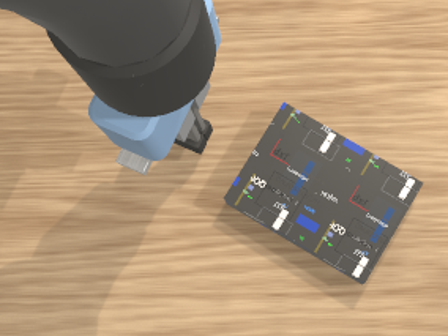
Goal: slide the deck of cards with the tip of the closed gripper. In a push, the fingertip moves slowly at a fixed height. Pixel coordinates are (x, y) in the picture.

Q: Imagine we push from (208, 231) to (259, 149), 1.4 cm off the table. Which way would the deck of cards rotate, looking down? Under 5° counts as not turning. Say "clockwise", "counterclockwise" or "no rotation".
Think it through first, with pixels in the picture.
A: In the picture, it goes mostly up.
The center of mass is at (323, 193).
The push's line passes left of the center of mass.
Pushing up, left of the center of mass, turns it clockwise.
Answer: clockwise
